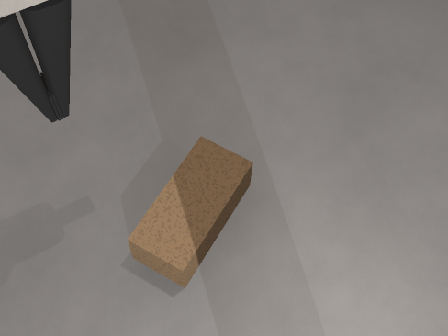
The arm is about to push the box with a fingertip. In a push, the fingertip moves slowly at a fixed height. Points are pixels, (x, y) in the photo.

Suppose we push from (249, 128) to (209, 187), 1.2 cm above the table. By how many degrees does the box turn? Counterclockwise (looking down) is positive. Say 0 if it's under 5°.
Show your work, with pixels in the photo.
In the photo, it goes mostly down.
The center of mass is at (193, 210).
The push's line passes through the center of mass.
Pushing down, through the center of mass, slides it with almost no turn.
Answer: 0
